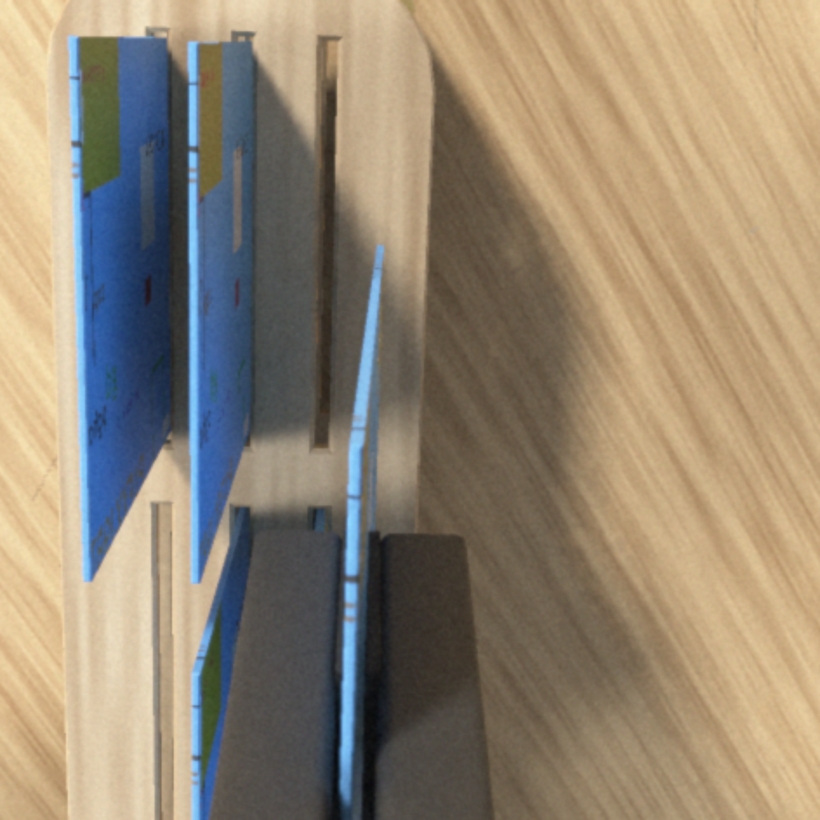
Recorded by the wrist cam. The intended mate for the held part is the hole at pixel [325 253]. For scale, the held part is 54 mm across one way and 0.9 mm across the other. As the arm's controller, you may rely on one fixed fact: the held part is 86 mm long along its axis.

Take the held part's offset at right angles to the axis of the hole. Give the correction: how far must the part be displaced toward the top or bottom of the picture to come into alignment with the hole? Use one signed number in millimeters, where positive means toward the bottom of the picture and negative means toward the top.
-24.4 mm
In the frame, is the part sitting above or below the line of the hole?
Below
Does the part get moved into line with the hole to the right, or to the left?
left
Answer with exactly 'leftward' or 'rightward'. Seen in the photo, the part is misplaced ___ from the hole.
rightward
